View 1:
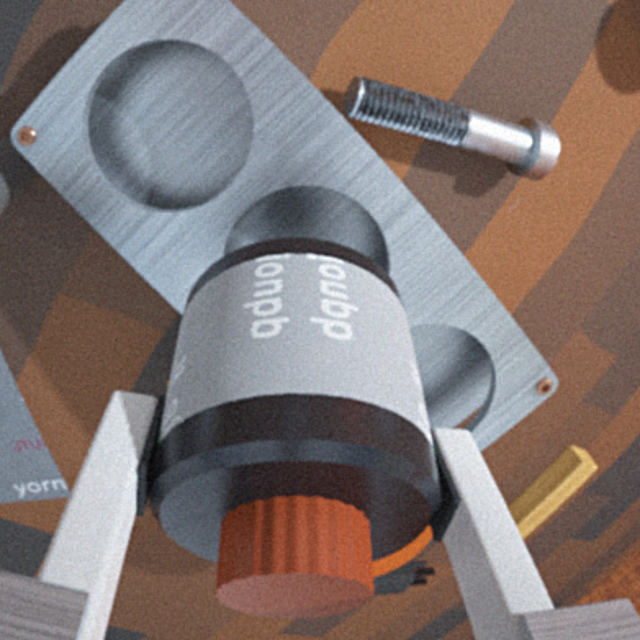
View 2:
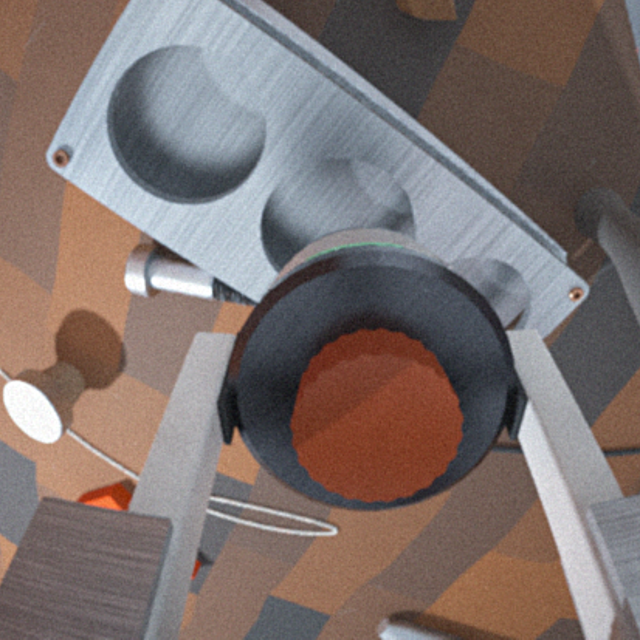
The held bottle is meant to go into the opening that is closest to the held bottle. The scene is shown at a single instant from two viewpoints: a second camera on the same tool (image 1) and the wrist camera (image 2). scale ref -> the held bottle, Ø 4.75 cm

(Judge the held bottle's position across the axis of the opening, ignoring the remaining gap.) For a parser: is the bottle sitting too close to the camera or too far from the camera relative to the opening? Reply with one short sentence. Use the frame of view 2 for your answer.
It is too far from the camera.
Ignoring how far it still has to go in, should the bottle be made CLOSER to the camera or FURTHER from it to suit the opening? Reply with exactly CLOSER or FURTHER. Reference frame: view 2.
CLOSER
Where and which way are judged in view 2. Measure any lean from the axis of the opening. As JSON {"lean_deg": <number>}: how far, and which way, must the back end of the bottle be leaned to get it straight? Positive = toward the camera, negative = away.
{"lean_deg": -21.8}
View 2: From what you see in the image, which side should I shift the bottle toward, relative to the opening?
The left
